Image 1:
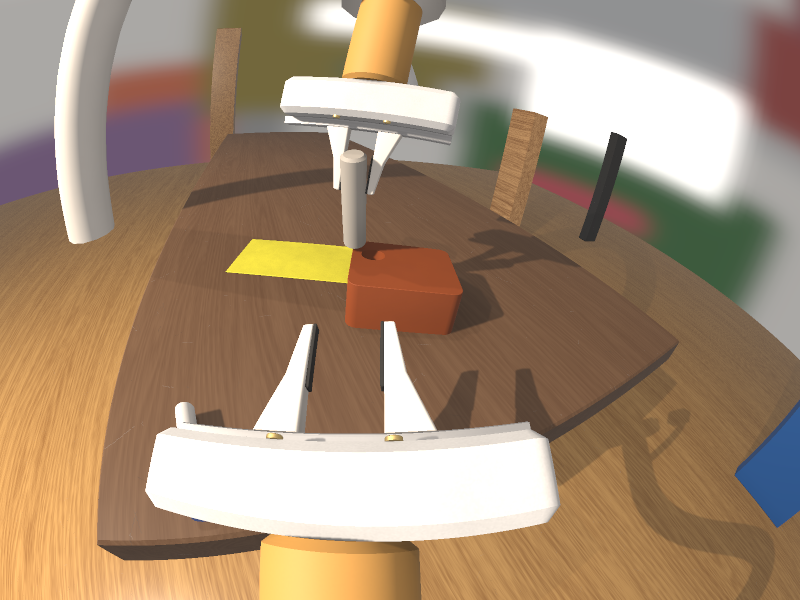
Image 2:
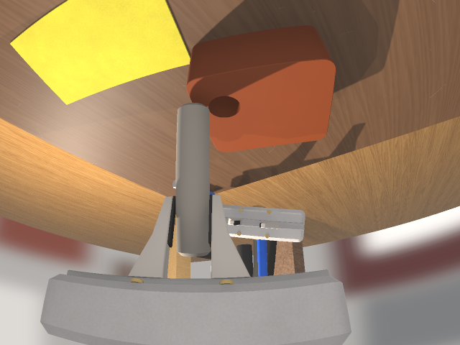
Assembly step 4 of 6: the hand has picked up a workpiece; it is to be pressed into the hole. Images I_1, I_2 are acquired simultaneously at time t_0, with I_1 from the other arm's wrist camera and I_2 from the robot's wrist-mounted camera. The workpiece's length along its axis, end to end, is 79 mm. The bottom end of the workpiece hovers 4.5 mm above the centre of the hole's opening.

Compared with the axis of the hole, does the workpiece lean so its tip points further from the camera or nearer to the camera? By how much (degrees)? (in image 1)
Further, 19°
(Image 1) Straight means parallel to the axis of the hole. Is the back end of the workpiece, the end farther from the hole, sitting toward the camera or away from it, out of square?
Toward the camera
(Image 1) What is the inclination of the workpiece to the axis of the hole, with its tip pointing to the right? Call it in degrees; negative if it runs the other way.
4
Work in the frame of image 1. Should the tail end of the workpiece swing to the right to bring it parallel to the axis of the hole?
Yes
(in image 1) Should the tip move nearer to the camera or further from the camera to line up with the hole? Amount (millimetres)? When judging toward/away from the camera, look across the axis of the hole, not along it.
Nearer, 9.1 mm
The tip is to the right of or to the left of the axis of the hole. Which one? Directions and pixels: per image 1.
Left
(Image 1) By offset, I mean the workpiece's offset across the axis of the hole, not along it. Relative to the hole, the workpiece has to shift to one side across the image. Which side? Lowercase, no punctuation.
right
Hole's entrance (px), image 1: (373, 254)
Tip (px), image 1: (354, 243)
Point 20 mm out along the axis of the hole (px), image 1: (376, 231)
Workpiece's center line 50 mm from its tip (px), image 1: (353, 190)
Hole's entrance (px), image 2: (224, 107)
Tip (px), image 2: (193, 107)
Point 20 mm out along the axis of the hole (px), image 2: (224, 134)
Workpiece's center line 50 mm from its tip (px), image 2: (192, 198)
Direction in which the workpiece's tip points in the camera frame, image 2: [-0.02, -0.99, 0.13]
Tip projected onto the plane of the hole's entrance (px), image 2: (194, 102)
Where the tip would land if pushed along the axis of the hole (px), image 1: (354, 248)
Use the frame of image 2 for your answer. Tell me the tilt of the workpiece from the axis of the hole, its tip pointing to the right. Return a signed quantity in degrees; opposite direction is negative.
-1
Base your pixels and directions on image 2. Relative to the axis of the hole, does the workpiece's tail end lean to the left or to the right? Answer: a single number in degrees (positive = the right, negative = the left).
1
